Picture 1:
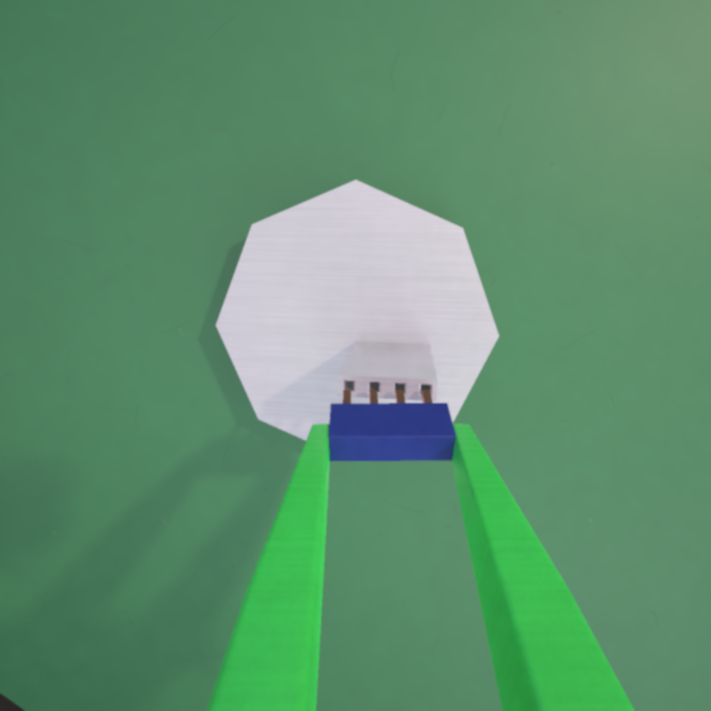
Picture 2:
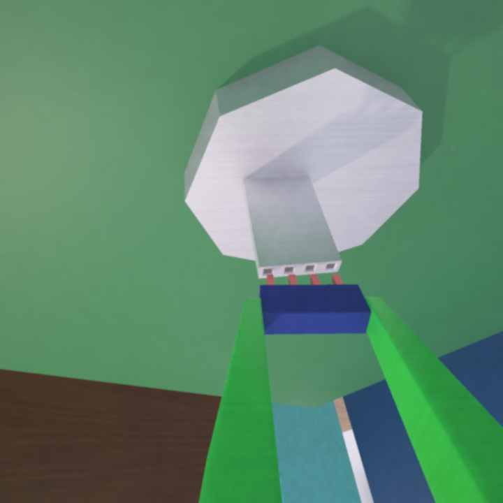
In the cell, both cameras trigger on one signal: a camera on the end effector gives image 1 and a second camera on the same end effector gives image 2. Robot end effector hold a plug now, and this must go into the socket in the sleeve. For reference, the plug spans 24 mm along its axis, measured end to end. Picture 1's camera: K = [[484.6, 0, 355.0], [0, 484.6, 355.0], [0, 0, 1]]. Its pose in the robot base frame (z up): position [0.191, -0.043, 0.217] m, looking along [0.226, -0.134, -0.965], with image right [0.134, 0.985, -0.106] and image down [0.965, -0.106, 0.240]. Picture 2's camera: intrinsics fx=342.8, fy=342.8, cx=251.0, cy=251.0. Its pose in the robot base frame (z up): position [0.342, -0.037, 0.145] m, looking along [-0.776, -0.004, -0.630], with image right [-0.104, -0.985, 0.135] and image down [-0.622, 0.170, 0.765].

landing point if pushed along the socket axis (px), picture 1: (386,389)
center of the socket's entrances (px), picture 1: (386,388)
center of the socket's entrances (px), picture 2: (300,269)
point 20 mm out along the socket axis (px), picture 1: (383,410)
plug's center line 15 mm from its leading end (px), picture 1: (389,425)
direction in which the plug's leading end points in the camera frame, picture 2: [-0.03, -0.52, 0.85]

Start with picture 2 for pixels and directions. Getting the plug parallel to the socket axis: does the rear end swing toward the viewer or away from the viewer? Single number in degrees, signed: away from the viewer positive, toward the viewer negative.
20

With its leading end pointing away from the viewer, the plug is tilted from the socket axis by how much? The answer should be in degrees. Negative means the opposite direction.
20

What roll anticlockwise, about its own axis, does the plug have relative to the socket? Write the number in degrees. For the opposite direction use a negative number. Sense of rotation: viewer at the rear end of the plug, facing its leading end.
0

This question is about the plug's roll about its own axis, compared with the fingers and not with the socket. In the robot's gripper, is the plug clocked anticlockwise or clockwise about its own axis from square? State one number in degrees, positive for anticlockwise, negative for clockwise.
0
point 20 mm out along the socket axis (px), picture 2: (313,317)
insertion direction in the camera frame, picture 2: [-0.13, -0.76, 0.63]
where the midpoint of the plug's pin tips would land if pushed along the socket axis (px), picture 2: (300,268)
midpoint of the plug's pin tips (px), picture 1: (386,392)
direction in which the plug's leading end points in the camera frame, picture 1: [0.00, -0.54, 0.84]
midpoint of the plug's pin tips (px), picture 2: (302,277)

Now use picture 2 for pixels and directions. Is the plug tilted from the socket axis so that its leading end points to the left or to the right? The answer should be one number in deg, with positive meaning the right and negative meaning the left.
0
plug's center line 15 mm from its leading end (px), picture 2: (309,303)
